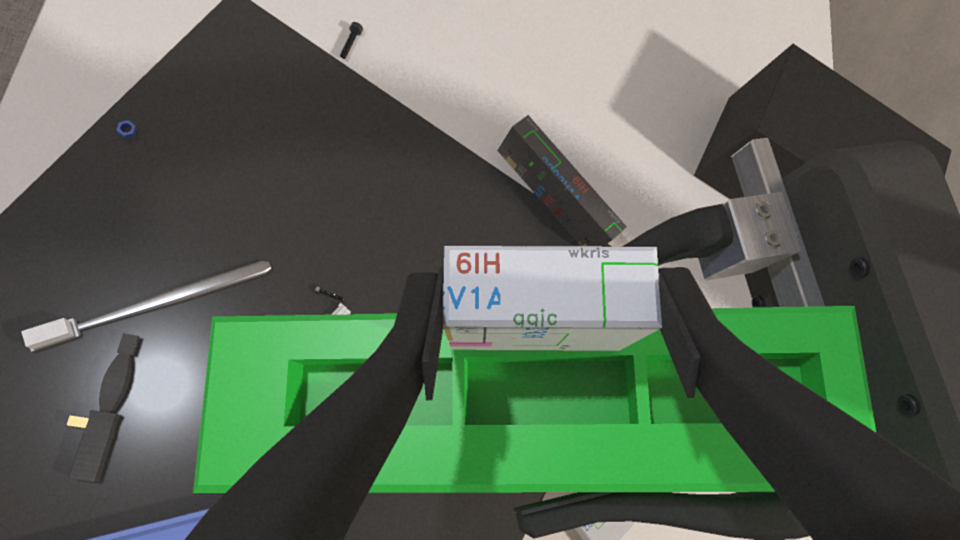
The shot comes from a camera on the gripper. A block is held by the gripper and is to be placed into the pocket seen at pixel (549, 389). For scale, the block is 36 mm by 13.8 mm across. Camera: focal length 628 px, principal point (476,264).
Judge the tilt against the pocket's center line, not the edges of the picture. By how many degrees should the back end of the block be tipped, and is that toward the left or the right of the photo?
3°, toward the left.
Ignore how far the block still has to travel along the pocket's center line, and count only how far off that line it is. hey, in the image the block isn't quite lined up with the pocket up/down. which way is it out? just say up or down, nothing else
up
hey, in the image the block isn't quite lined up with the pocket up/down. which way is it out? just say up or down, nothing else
up
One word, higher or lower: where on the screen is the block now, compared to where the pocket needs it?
higher
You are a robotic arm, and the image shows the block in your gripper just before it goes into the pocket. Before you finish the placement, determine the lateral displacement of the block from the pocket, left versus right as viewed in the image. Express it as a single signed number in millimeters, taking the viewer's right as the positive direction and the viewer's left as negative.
-3.0 mm
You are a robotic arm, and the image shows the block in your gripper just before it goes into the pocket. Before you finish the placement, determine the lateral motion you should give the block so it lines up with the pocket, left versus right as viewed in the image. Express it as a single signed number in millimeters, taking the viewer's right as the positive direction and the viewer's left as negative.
+3.0 mm
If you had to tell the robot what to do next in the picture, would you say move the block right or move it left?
I'd say move it right.
